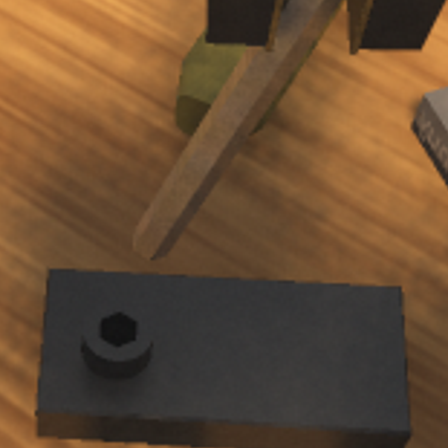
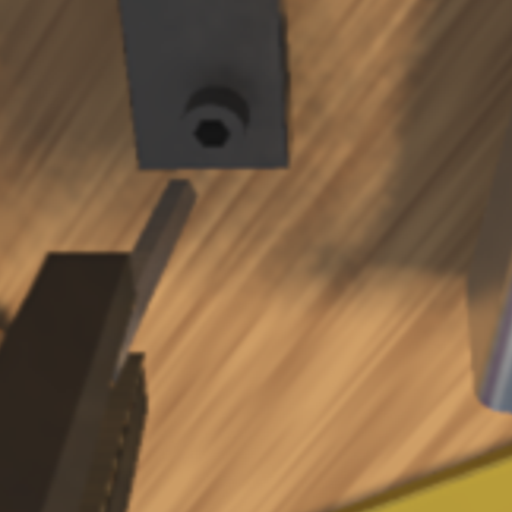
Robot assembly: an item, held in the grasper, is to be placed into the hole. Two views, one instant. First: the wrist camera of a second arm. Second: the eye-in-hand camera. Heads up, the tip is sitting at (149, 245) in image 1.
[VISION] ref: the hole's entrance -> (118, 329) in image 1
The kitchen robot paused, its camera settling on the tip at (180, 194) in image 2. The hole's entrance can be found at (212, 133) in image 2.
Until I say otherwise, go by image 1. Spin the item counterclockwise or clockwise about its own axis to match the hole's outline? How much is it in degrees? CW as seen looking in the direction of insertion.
0°

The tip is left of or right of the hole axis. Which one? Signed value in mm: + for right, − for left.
3

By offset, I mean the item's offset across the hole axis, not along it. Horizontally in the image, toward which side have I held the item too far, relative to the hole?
The right.

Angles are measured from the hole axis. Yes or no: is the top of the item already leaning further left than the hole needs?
no

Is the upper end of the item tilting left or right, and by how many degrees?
Right, 16 degrees

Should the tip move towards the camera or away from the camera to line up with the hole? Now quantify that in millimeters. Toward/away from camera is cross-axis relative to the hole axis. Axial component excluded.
towards, 1 mm

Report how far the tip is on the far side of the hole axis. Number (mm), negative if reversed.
1
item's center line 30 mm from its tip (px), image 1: (259, 75)
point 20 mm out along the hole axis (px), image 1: (126, 239)
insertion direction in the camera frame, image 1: [0.05, 0.45, 0.89]
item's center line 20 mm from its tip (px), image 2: (146, 262)
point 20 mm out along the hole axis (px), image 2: (188, 226)
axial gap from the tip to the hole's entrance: 17 mm
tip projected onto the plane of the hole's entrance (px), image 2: (201, 117)
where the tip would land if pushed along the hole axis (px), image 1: (140, 322)

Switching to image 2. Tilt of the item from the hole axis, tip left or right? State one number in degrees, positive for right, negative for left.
4

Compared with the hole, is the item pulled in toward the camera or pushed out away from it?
Pulled in

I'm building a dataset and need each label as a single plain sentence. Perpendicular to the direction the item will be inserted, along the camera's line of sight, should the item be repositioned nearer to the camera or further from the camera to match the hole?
It should be repositioned further from the camera.
